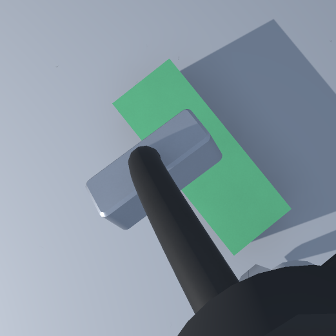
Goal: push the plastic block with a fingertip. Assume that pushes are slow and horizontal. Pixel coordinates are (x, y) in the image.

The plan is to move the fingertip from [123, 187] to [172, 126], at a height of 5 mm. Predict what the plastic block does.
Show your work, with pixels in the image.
In the image, it goes mostly up.
The center of mass is at [202, 158].
The push's line passes left of the center of mass.
Pushing up, left of the center of mass, turns it clockwise.
Answer: It slides, and turns clockwise by about 25° (seen from above).
